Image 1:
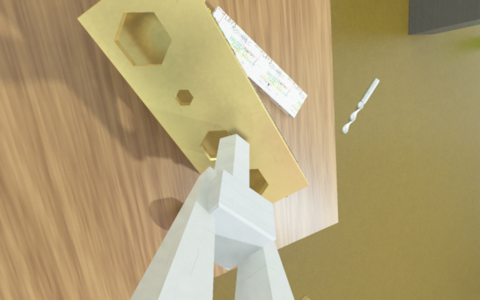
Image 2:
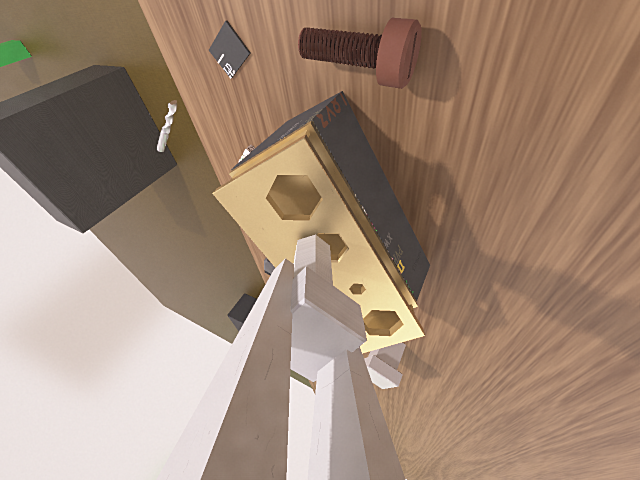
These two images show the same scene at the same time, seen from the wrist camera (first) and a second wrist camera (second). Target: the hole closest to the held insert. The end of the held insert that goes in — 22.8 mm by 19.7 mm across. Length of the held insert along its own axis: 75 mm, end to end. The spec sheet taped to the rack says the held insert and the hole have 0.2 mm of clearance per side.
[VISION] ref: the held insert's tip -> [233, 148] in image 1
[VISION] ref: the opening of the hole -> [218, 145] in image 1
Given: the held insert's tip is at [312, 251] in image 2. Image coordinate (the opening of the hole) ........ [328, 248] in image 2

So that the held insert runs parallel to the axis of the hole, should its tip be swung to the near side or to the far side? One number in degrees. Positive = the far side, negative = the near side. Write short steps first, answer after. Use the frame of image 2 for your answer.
If it were straight, the held insert would be seen about 37° from end-on
It's seen about 29° from end-on
Its tail end leans 37 - 29 = 8° to the near side, so its tip points to the far side
Final answer: -8

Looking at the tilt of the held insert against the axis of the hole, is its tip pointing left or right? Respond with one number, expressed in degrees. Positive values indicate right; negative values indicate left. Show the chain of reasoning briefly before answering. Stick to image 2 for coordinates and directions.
Tip at [312, 251]
50 mm back along its center line: [310, 304]
If it were straight, that would be at [301, 314]
The difference has a component of 7.9 px right
At about 2.14 px/mm, that's 7.9 / 2.14 = 3.7 mm
Its tail end leans asin(3.7 / 50) = 4° that way, so its tip points left
Final answer: -4

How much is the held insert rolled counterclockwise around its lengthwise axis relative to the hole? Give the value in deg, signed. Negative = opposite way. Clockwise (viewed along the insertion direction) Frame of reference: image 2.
+18
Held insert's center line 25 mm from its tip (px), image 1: [230, 171]
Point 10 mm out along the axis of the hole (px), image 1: [218, 152]
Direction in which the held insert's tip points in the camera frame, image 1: [0.03, -0.55, 0.84]
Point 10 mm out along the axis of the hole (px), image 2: [327, 258]
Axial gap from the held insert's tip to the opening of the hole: 4.2 mm
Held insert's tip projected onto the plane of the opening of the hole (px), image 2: [312, 246]
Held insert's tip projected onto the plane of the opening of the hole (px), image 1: [232, 145]
